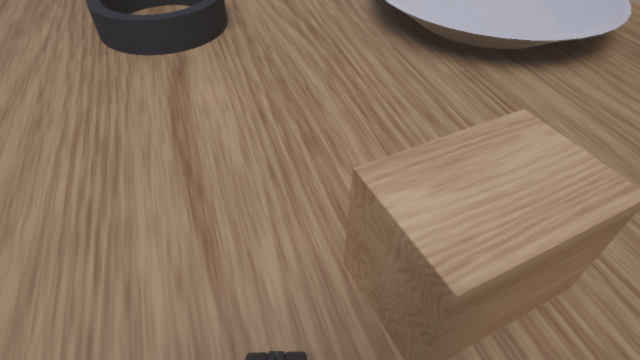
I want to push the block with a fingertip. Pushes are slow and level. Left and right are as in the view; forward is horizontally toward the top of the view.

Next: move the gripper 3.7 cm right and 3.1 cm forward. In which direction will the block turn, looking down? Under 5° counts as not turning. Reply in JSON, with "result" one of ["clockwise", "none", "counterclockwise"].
{"result": "clockwise"}

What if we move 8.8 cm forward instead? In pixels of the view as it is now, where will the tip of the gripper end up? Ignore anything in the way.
[290, 166]

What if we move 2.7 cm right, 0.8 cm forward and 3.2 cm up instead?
[370, 283]

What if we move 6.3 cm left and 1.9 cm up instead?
[47, 331]

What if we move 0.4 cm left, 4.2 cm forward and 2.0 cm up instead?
[271, 216]

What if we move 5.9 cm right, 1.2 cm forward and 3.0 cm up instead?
[480, 276]
